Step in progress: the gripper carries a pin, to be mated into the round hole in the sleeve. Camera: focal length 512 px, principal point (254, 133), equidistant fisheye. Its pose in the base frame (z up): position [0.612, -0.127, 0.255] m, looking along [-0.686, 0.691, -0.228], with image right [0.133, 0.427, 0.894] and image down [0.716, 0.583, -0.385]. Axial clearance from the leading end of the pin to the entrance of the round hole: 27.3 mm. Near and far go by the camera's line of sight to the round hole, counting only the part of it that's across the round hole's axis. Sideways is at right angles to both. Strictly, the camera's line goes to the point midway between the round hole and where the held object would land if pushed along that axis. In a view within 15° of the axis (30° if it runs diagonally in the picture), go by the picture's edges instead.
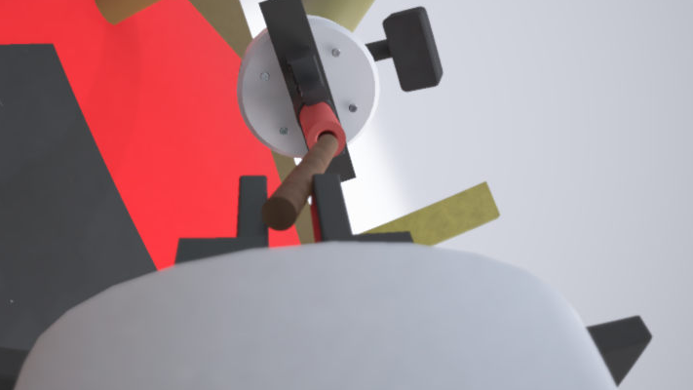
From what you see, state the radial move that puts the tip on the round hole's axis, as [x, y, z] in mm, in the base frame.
[3.6, 6.1, 0.3]
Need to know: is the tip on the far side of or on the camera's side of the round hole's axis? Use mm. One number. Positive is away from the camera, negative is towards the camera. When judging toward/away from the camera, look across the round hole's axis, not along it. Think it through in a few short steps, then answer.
Tip at (327, 144), round hole at (326, 139)
Gap along the axis ≈ 27.3 mm
Pushed straight in, it lands at (319, 124)
Its miss has a component of 16.9 px towards the camera
Scale that way ≈ 2.4 px/mm
Offset = 16.9 / 2.4 = 7.0 mm
Answer: -7.0
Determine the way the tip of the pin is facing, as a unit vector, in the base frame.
[-0.73, 0.68, 0.08]
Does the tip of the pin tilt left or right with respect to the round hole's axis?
Right
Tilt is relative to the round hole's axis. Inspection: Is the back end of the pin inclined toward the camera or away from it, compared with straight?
The back end is inclined 12° toward the camera.
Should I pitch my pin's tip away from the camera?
No.
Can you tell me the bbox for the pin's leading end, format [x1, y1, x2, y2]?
[317, 134, 338, 155]
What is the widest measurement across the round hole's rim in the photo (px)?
19 px
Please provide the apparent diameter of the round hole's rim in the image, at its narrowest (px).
18 px
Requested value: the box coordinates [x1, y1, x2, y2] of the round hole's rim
[317, 130, 336, 149]
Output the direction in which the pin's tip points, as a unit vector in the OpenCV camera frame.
[0.26, -0.16, 0.95]
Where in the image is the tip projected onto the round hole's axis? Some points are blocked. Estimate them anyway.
(336, 161)
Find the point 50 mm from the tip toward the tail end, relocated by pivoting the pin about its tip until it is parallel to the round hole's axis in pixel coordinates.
(352, 201)
